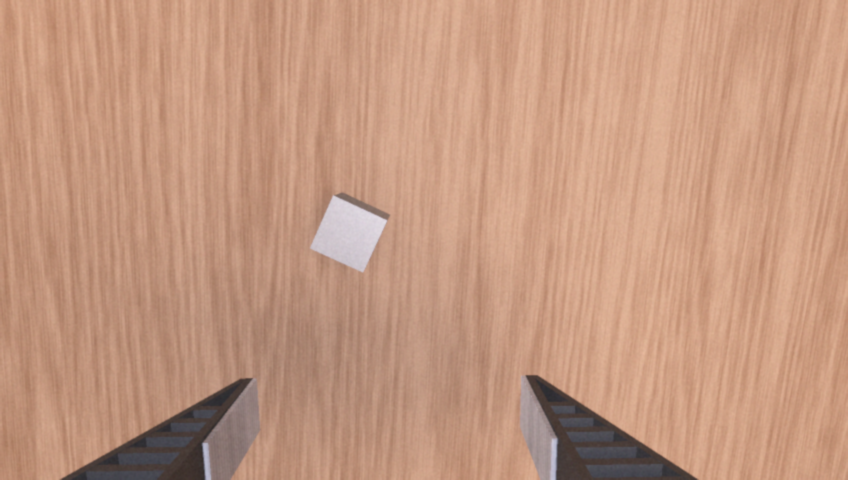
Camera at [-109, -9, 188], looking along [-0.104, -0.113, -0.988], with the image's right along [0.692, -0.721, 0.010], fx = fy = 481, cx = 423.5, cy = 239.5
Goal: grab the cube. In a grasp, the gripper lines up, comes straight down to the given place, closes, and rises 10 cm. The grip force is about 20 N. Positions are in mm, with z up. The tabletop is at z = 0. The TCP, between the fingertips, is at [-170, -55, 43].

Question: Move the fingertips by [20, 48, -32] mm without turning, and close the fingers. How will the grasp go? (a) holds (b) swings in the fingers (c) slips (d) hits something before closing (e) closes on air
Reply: a
